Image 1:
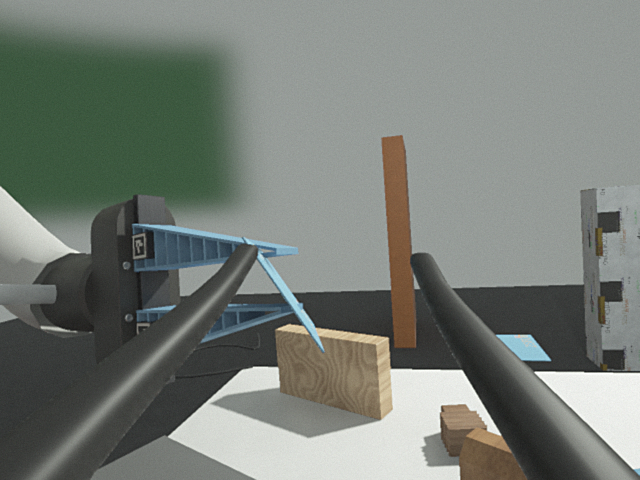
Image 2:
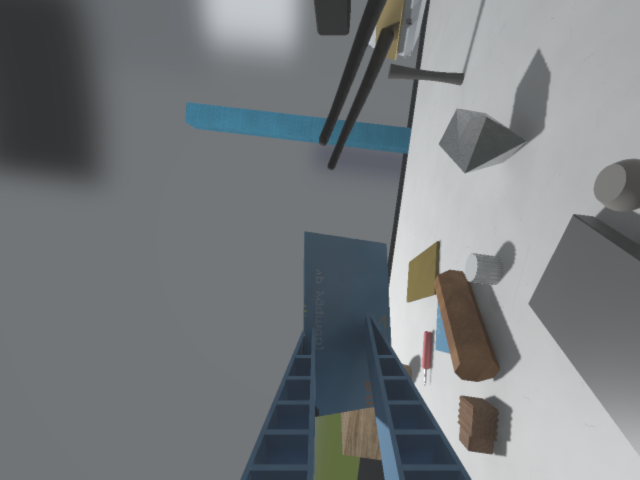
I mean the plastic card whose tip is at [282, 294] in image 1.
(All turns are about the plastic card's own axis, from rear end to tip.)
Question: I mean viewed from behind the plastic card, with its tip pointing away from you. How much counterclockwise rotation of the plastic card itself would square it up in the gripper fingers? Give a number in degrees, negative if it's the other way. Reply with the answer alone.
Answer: +31

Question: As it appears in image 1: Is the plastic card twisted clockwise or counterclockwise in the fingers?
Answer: Counterclockwise

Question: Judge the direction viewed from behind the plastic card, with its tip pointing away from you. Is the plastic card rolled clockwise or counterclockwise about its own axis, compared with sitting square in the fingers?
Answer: Clockwise

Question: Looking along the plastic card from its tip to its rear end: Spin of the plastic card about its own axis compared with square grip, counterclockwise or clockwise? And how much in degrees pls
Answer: Counterclockwise, 31°
